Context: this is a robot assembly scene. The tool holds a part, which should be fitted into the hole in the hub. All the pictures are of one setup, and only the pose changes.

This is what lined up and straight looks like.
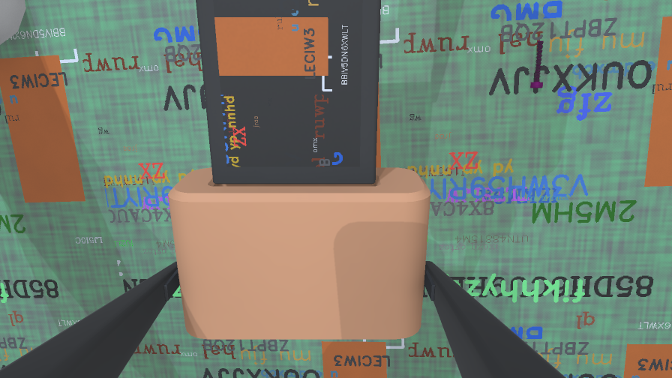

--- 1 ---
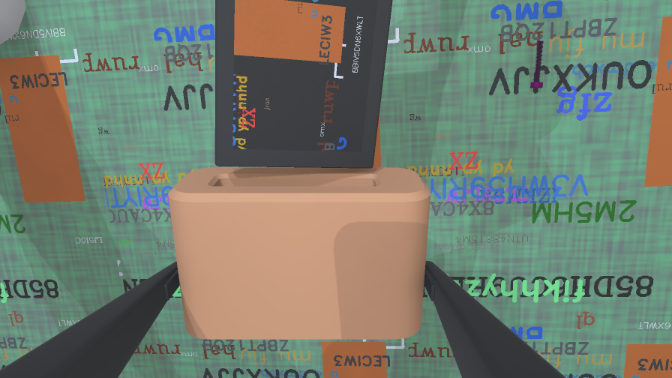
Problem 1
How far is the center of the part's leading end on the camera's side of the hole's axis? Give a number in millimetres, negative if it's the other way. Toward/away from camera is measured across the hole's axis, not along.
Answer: -3.4
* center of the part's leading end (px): [295, 163]

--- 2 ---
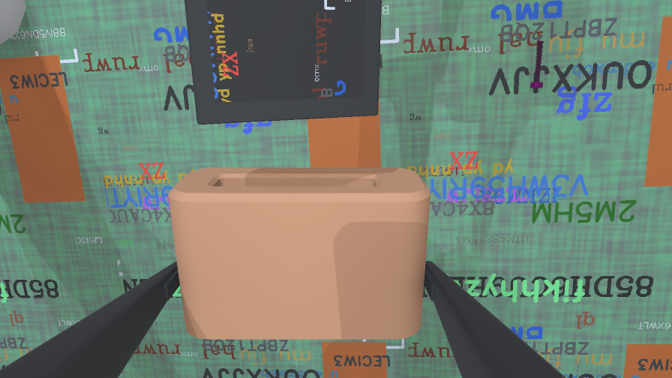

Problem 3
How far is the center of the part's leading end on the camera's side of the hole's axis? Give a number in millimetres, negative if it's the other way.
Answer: 8.1
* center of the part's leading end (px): [289, 116]

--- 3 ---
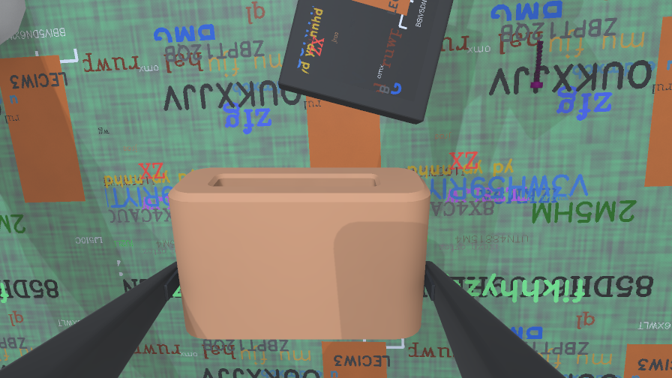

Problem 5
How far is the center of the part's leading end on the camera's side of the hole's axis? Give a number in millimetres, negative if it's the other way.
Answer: -16.2
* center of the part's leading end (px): [350, 105]
